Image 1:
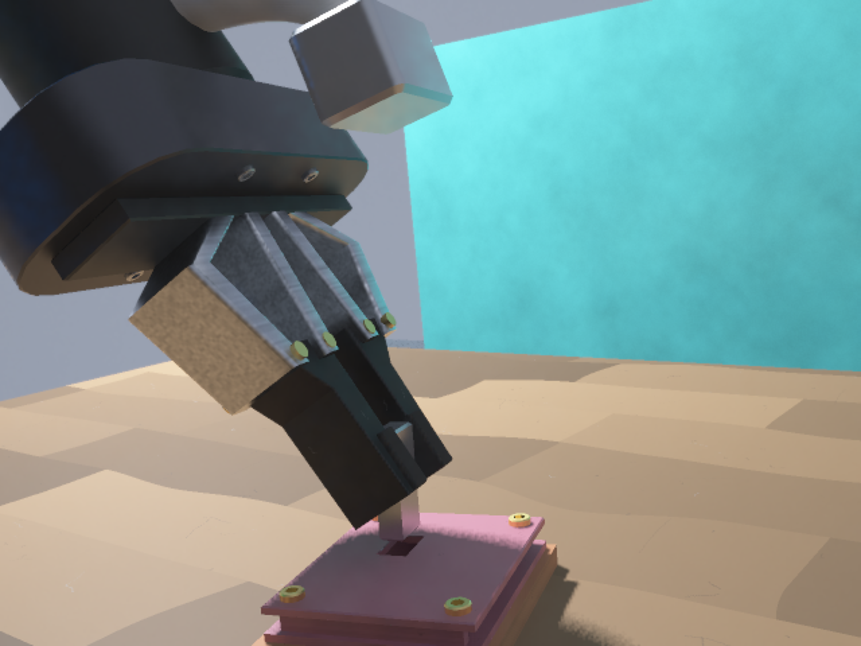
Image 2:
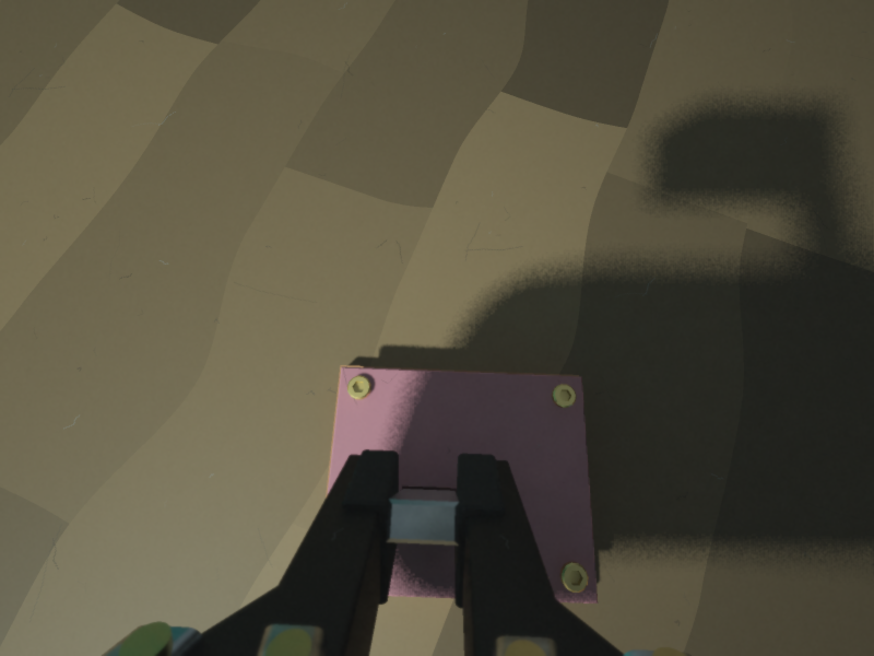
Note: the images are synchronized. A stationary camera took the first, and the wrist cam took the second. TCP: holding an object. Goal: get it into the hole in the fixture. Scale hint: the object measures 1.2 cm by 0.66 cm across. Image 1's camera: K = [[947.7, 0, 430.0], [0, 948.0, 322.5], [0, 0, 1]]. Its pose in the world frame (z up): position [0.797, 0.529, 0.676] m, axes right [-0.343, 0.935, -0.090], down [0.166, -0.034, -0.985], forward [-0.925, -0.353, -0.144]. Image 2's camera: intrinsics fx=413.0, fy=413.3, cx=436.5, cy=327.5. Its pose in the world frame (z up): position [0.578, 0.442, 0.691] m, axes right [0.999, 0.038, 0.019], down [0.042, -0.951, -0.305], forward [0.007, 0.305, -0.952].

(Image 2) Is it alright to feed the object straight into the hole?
Yes. It's lined up and straight, so guide it straight in.
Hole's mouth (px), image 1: (400, 545)
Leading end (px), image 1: (400, 533)
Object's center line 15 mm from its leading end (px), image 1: (395, 478)
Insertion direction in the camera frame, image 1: [0.09, 0.99, 0.14]
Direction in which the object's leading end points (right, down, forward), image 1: [0.08, 0.99, 0.11]
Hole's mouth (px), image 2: (428, 504)
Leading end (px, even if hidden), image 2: (428, 504)
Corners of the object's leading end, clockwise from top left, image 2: (406, 491), (451, 493), (451, 518), (405, 516)
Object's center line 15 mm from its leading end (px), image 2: (426, 512)
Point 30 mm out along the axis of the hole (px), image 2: (428, 522)
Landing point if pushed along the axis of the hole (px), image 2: (428, 503)
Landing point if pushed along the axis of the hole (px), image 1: (401, 545)
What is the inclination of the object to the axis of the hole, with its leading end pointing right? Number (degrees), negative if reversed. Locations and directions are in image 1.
-0.8
